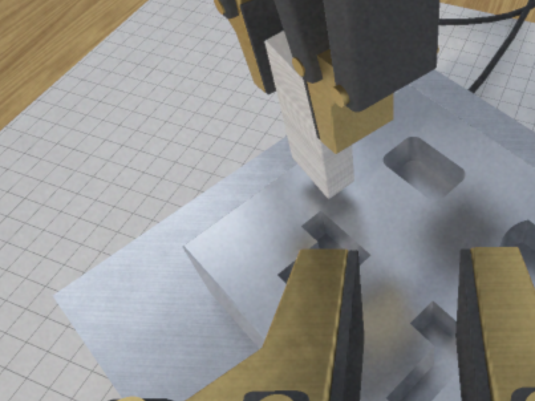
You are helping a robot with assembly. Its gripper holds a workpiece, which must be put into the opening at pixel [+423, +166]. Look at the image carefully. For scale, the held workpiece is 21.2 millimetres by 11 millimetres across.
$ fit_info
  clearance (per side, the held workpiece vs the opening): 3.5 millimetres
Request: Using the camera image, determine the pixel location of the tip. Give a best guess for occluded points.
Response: (323, 169)
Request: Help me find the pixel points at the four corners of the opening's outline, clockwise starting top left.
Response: (378, 160), (413, 133), (470, 173), (435, 204)
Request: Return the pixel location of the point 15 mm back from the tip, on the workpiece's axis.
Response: (319, 145)
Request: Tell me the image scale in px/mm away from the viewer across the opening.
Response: 2.2
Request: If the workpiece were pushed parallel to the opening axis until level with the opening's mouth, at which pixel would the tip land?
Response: (326, 183)
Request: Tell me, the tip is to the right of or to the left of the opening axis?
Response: left
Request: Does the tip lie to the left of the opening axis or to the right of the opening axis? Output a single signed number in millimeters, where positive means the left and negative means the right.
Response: 34.9
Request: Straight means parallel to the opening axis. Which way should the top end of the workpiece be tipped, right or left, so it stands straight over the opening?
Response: It should be tipped left.
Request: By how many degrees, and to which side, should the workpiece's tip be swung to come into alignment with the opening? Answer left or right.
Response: 2.8 degrees, right
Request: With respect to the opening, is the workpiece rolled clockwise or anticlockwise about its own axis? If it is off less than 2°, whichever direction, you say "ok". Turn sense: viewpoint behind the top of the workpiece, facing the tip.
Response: clockwise
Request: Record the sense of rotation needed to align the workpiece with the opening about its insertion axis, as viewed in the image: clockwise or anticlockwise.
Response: anticlockwise
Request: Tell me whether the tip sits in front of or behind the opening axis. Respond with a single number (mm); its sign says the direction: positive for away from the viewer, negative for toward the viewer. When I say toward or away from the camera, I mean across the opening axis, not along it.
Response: -2.5
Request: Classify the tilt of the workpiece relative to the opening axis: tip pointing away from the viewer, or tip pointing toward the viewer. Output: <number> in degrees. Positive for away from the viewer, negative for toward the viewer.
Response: 8.7
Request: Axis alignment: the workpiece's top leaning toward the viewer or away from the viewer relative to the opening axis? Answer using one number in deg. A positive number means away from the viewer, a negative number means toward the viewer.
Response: -8.7
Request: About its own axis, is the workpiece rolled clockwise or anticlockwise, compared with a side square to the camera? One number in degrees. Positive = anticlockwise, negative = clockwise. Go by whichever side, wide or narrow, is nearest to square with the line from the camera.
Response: 28.6
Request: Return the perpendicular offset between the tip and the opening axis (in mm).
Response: 35.0 mm
